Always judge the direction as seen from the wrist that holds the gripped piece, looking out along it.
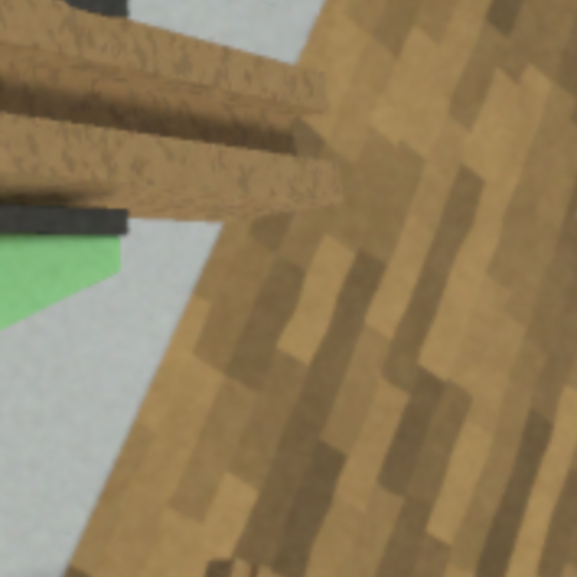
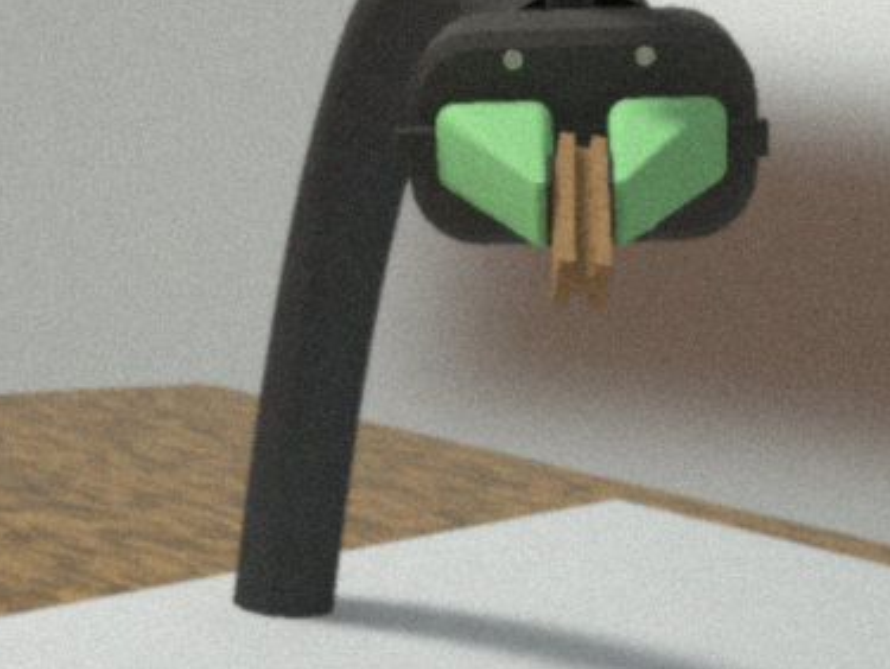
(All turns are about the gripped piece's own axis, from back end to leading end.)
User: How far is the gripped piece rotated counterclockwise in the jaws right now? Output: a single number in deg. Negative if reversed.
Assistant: 9
